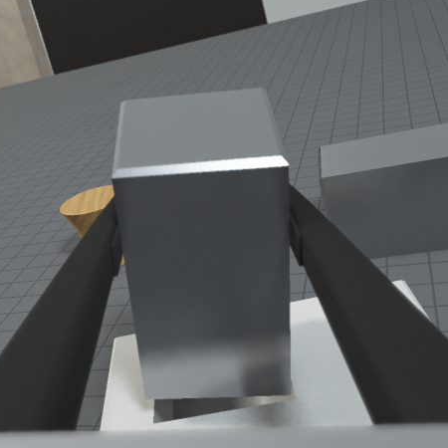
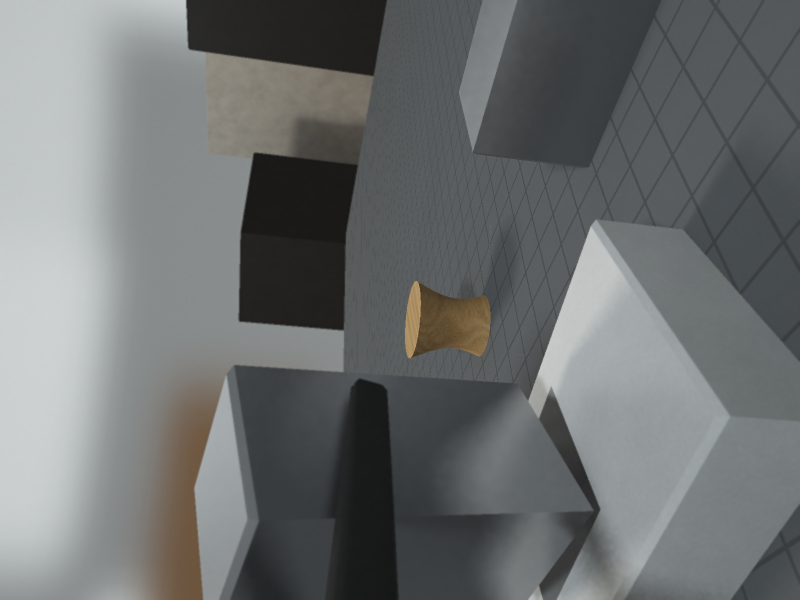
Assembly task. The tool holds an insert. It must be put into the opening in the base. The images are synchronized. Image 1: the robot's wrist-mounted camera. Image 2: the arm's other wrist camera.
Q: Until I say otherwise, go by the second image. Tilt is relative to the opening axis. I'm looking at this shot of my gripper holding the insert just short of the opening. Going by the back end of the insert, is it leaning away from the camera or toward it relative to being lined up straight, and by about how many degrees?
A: Toward the camera, 16°
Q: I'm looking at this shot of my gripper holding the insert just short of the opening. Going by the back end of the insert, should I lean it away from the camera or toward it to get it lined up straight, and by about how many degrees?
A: Away from the camera, 16°
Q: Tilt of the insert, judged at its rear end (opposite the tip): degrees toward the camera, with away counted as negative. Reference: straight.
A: 16°
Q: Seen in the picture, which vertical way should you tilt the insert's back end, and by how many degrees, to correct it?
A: Up, 3°
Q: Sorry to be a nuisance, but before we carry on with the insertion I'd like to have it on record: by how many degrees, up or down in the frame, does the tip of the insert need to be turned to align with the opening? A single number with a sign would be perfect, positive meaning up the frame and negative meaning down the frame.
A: -3°
